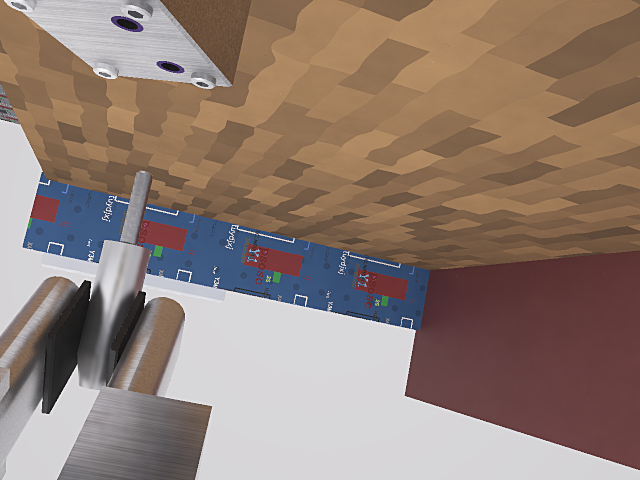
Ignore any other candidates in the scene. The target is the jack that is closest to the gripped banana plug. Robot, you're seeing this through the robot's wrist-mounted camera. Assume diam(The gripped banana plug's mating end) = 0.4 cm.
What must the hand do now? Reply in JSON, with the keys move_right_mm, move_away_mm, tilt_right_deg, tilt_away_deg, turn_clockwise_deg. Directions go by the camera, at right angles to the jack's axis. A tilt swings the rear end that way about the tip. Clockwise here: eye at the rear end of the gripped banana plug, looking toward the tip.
{"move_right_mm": 0.0, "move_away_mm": 0.3, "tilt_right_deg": 0, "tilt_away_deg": 0, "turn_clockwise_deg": 0}
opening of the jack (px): [170, 67]
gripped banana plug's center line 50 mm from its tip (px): [95, 381]
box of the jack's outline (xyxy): [161, 62, 180, 71]
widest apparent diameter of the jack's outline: 20 px
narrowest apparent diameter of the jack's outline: 6 px
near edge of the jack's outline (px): [171, 63]
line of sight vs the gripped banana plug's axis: 79.5 degrees
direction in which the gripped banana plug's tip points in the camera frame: [0.19, -0.97, 0.14]
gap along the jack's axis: 27 mm
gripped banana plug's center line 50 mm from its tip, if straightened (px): [95, 381]
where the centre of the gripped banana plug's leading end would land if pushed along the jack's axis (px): [170, 66]
